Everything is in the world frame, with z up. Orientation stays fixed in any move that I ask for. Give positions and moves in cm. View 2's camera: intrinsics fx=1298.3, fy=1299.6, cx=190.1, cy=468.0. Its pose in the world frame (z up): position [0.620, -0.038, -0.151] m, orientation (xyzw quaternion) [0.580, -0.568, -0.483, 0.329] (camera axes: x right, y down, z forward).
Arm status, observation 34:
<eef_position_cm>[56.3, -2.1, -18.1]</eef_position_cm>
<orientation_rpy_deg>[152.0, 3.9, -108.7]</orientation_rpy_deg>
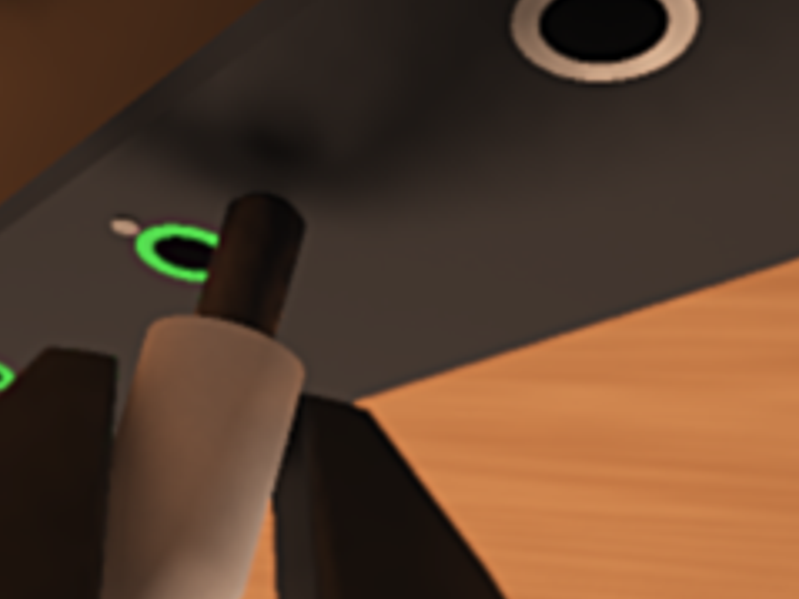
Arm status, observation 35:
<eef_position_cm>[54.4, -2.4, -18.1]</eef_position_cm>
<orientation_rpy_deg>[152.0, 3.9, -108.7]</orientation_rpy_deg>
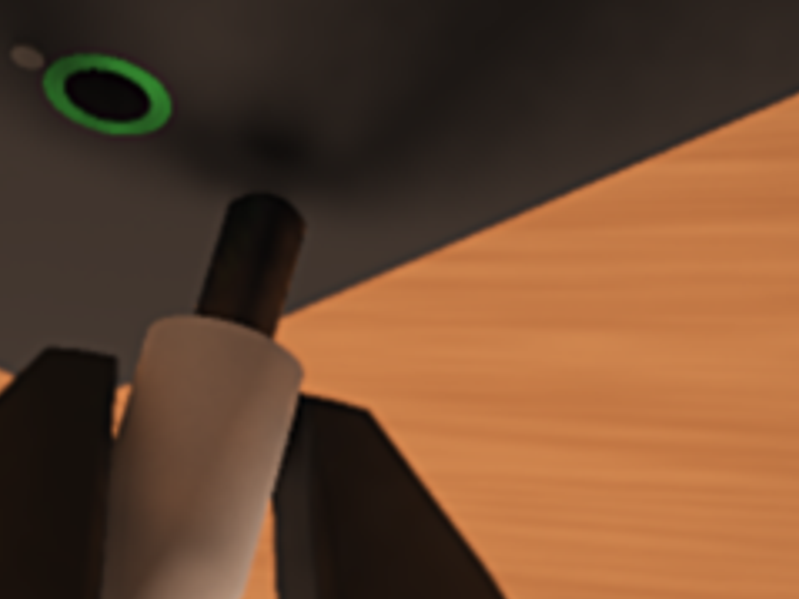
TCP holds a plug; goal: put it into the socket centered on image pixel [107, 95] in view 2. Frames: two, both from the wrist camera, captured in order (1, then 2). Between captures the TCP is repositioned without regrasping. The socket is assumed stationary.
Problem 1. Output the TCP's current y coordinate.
-2.4 cm
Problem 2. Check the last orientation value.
[152.0, 3.9, -108.7]
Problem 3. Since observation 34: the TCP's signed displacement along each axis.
[-1.9, -0.3, 0.0]
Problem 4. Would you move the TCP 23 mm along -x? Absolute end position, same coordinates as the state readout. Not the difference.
[52.1, -2.4, -18.1]
